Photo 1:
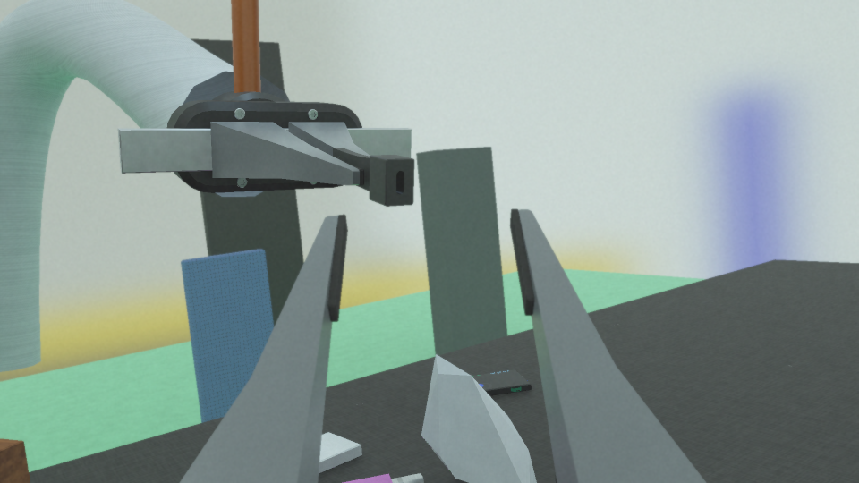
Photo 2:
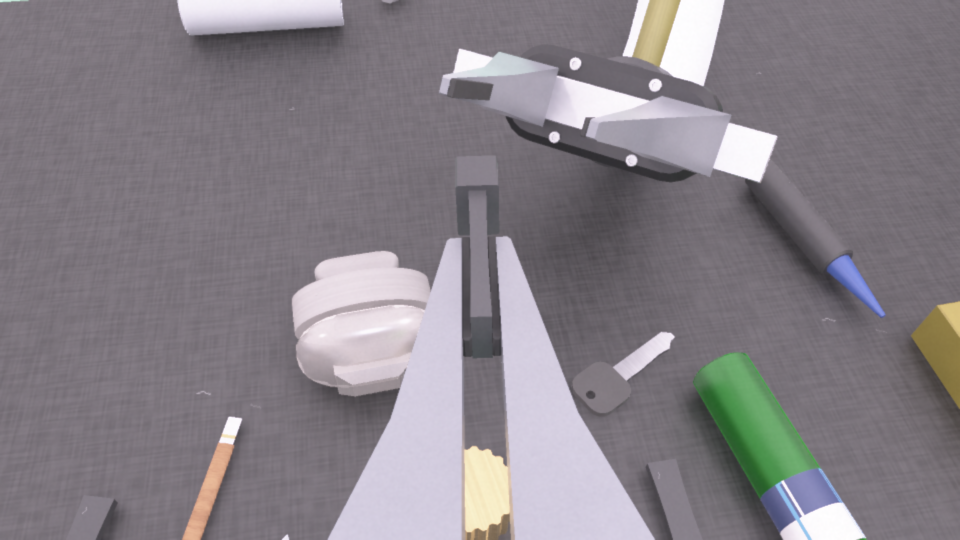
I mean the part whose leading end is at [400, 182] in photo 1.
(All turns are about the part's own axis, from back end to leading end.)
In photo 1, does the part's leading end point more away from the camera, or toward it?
Toward
